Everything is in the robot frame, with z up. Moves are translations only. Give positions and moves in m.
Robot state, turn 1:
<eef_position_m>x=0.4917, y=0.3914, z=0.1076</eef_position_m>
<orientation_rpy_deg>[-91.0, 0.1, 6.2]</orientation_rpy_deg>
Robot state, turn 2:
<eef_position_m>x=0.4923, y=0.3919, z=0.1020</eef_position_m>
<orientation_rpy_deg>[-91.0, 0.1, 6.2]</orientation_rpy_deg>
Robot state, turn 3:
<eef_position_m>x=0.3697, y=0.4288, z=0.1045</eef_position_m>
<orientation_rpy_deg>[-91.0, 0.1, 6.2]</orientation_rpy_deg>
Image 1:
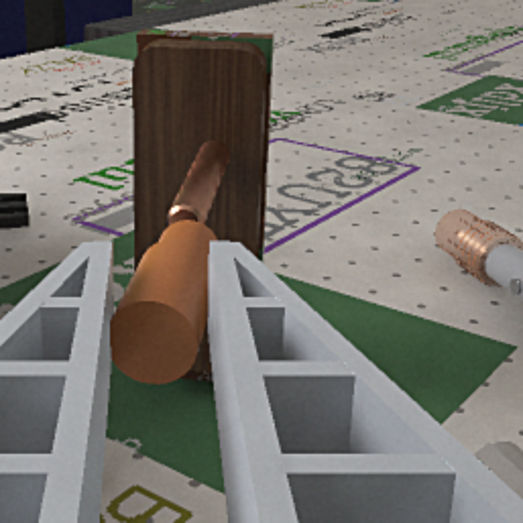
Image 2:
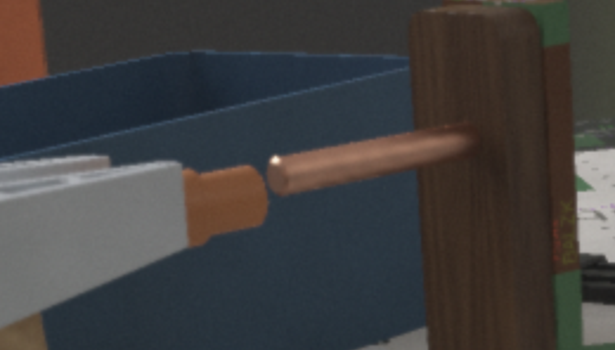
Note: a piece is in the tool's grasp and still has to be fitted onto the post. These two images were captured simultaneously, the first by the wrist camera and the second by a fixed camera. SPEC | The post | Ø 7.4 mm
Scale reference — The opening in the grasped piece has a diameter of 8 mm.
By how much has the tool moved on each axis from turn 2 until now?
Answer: x=-0.1226, y=0.0369, z=0.0025
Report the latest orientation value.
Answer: [-91.0, 0.1, 6.2]
